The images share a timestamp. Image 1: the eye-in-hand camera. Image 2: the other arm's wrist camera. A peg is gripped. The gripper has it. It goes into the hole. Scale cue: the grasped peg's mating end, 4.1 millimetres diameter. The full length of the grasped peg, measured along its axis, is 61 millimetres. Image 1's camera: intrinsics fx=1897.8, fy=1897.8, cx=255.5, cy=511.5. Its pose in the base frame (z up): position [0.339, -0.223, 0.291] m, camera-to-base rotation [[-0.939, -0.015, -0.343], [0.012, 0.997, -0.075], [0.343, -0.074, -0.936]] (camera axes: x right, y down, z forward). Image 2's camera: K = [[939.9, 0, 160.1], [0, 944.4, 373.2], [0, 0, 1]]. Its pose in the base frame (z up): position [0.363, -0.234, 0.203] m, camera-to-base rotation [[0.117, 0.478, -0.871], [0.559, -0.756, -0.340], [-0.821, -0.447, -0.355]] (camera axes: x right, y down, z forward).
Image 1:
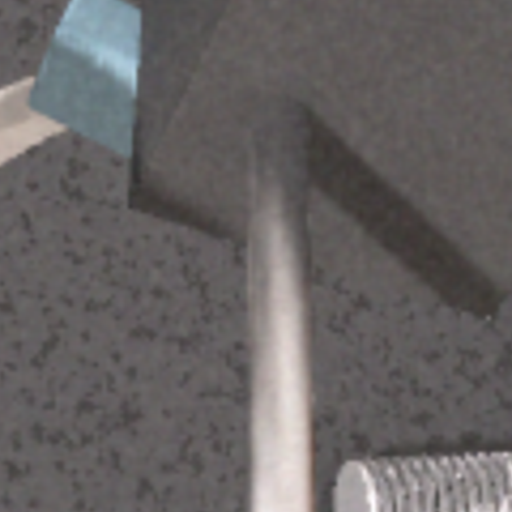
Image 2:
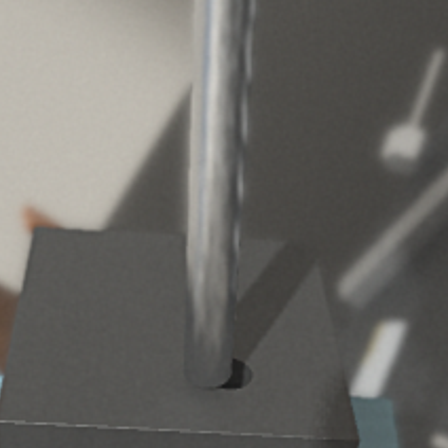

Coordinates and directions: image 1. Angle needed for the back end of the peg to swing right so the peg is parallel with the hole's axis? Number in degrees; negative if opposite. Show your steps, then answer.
Leading end at (278, 123)
30 mm back along its center line: (280, 439)
If it were straight, that would be at (278, 463)
The difference has a component of 2.2 px right
At about 17.18 px/mm, that's 2.2 / 17.18 = 0.1 mm
Its back end leans asin(0.1 / 30) = 0° that way
=> 0
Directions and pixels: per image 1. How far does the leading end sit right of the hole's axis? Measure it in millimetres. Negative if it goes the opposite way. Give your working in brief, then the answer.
Leading end at (278, 123), hole at (278, 139)
Gap along the axis ≈ 0.8 mm
Pushed straight in, it lands at (278, 115)
Its miss has a component of 0.5 px left
Scale that way ≈ 14.49 px/mm
Offset = 0.5 / 14.49 = 0.0 mm
=> 0.0
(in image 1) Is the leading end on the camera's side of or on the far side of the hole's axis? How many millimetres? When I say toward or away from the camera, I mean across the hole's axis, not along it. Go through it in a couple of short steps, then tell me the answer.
Image 1: leading end at (278, 123), hole at (278, 139)
Image 2: leading end at (207, 371), hole at (227, 373)
Let g be the gap along the axis, d the offset away from image 1's camera, and s the offset to the right in image 1
s ≈ 0.0 mm
In image 1 it looks -1.1 mm out along the axis: 0.66 g + 0.75 d = -1.1
In image 2 it looks -1.7 mm across the axis (right is positive): 0.85 d - 0.53 s = -1.7
Solving: g = 0.6 mm, d = -2.0 mm
=> Camera's side, 2.0 mm
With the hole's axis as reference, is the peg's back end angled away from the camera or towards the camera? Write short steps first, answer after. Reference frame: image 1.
Leading end at (278, 123)
30 mm back along its center line: (280, 439)
If it were straight, that would be at (278, 463)
The difference has a component of 22.8 px towards the camera
At about 10.95 px/mm, that's 22.8 / 10.95 = 2.1 mm
Its back end leans asin(2.1 / 30) = 4° that way, so its leading end points away from the camera
=> Towards
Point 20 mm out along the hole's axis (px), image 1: (278, 351)
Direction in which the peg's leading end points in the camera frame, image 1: [0.00, -0.75, 0.67]
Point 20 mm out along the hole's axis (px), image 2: (259, 161)
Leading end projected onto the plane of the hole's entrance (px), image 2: (206, 378)
